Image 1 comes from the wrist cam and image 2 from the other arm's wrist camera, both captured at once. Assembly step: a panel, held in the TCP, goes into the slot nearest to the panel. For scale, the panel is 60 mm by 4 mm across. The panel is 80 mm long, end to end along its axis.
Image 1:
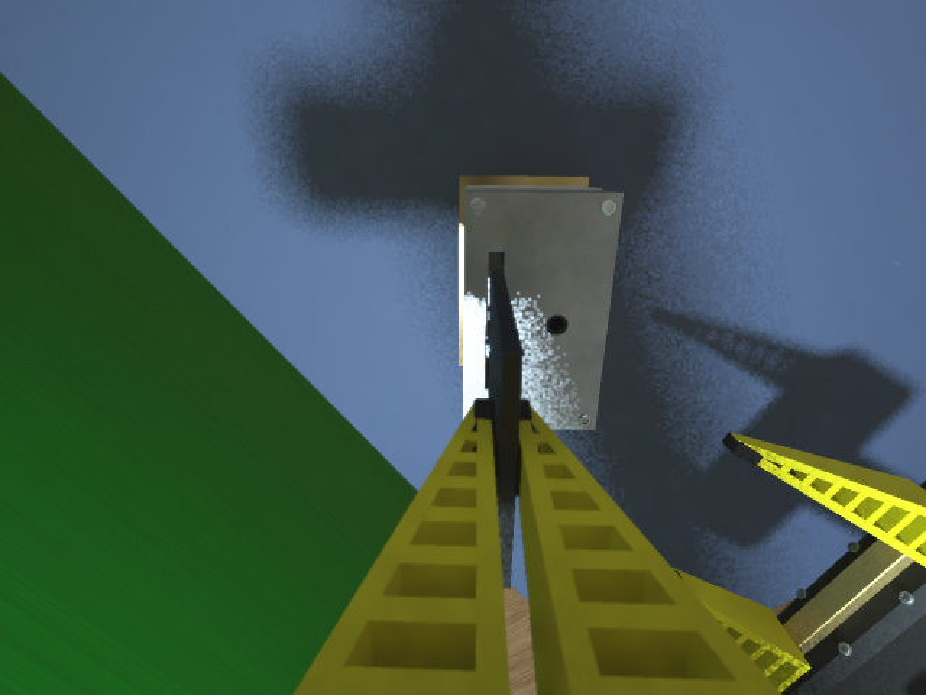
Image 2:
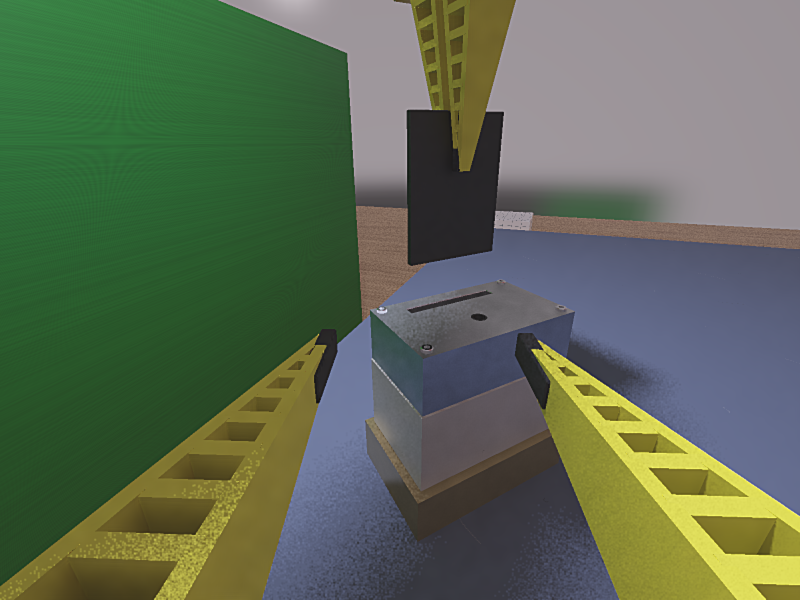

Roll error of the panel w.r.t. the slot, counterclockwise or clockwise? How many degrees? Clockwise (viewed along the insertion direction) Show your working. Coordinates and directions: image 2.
Across its leading end, its midline runs from [409, 265] to [490, 250]
Matched to the slot, that would run from [409, 265] to [490, 250]
So it's rolled about 0°
Final answer: 0 degrees
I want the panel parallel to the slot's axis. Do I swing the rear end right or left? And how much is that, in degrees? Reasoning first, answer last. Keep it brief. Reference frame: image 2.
Leading end at [452, 257]
30 mm back along its center line: [454, 207]
If it were straight, that would be at [454, 207]
The difference has a component of 0.1 px left
At about 1.74 px/mm, that's 0.1 / 1.74 = 0.1 mm
Its rear end leans asin(0.1 / 30) = 0° that way
Final answer: 0 degrees
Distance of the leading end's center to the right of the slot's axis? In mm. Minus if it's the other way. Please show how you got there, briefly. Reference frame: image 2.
Leading end at [452, 257], slot at [451, 300]
Gap along the axis ≈ 28.9 mm
Pushed straight in, it lands at [450, 300]
Its miss has a component of 1.4 px left
Scale that way ≈ 1.58 px/mm
Offset = 1.4 / 1.58 = 0.9 mm
Final answer: -0.9
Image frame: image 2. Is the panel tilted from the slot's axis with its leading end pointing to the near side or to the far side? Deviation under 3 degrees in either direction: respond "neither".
neither
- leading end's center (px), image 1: [494, 349]
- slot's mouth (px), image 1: [494, 324]
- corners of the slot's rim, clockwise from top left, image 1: [488, 251], [504, 251], [498, 389], [485, 389]
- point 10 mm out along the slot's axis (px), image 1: [494, 331]
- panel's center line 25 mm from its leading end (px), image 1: [497, 376]
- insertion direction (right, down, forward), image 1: [0.03, -0.35, 0.94]
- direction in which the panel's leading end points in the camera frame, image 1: [0.03, -0.35, 0.93]
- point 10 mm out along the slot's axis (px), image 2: [452, 286]
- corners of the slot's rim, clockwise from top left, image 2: [406, 309], [486, 290], [492, 293], [411, 313]
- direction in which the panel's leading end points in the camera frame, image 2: [0.02, 0.93, 0.38]
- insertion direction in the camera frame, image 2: [0.02, 0.93, 0.38]
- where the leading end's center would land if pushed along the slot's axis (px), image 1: [492, 325]
